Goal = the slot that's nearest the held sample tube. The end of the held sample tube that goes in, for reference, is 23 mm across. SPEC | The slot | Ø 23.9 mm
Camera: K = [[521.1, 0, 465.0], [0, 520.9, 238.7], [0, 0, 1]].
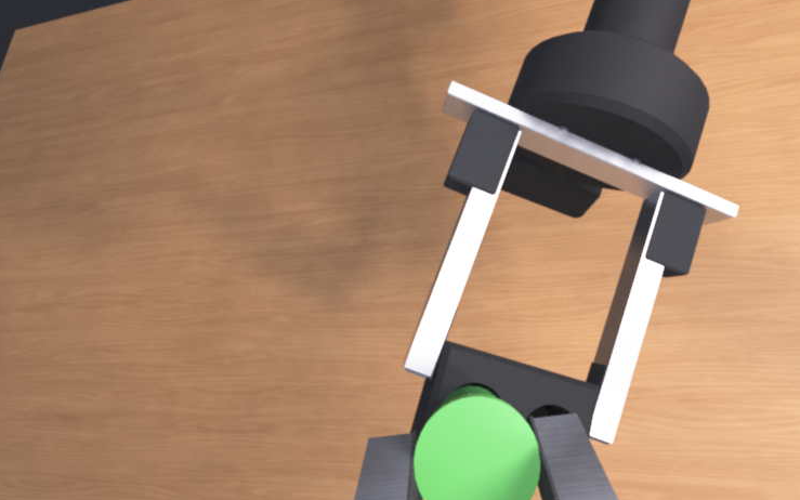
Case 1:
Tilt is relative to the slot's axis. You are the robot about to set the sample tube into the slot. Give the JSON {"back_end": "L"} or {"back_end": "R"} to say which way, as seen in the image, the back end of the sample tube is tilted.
{"back_end": "L"}
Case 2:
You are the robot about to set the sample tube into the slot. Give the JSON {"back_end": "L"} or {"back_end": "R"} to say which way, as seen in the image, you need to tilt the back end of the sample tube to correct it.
{"back_end": "R"}
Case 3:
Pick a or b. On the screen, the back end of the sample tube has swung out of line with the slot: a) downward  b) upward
a
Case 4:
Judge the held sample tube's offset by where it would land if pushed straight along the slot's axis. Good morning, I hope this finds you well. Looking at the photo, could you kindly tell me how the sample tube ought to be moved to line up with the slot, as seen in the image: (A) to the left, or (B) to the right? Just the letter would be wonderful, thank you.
B
